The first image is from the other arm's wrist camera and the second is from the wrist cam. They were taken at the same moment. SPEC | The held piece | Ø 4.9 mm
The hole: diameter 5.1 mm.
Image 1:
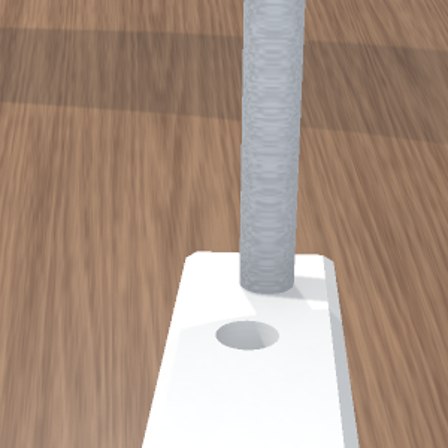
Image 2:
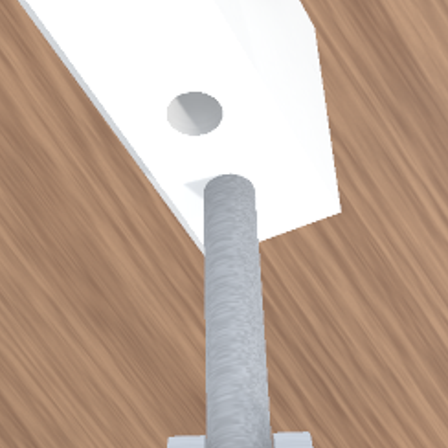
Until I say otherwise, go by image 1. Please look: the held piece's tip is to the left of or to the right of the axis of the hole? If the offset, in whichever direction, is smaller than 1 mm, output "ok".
Right
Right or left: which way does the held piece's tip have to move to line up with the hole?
Left
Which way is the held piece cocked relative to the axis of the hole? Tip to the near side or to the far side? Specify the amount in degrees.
Near side, 0.2°
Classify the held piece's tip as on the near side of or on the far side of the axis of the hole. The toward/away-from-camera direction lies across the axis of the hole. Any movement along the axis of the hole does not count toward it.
Far side
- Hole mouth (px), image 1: [247, 334]
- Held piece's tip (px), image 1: [266, 282]
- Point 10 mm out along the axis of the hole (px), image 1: [249, 217]
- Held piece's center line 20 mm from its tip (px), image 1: [272, 58]
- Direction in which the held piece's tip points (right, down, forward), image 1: [-0.02, 0.92, 0.39]
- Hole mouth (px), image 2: [194, 114]
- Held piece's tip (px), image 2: [229, 193]
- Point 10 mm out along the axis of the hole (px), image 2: [194, 191]
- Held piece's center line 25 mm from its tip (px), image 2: [238, 416]
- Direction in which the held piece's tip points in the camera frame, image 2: [-0.02, -0.61, 0.79]
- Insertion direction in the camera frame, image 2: [-0.02, -0.61, 0.79]
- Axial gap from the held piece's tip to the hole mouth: 0.2 mm
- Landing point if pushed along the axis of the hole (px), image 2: [229, 191]
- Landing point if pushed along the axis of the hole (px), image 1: [266, 284]
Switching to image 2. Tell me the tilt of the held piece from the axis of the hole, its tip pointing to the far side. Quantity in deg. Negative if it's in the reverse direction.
-0.2
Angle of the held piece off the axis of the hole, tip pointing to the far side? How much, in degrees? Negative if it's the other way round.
-0.2
